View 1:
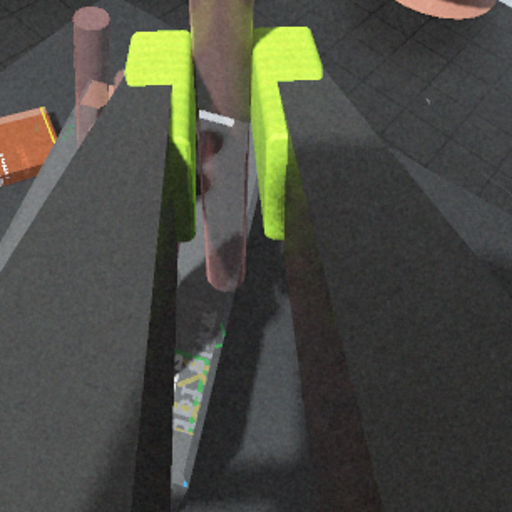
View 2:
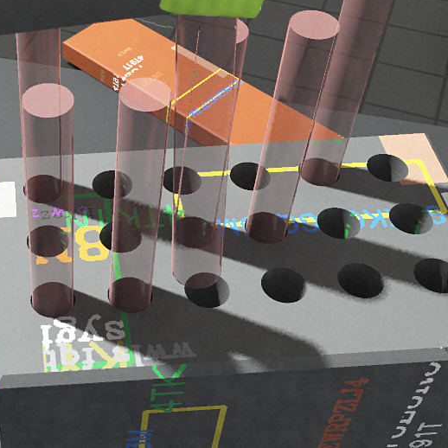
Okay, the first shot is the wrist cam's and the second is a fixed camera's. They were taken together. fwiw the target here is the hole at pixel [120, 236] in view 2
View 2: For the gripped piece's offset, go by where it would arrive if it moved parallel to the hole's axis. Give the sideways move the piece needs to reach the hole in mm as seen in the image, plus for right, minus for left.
-15.8 mm
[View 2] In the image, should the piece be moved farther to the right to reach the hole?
No
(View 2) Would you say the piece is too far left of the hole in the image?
No
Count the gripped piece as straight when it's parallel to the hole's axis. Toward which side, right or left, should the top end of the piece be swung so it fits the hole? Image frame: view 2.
right
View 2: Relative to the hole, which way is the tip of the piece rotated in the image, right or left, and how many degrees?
Right, 4 degrees
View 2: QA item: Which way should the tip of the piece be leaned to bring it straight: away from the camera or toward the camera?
The tip should be leaned 8° away from the camera.
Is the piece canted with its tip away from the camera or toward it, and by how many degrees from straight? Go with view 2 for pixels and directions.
Tip toward the camera, 8°
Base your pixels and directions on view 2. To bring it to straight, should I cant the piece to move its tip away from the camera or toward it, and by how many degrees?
Tip away from the camera, 8°
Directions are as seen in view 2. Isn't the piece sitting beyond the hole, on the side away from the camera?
No
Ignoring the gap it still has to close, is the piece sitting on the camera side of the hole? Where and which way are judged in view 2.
Yes
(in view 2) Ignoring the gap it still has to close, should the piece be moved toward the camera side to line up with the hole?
No
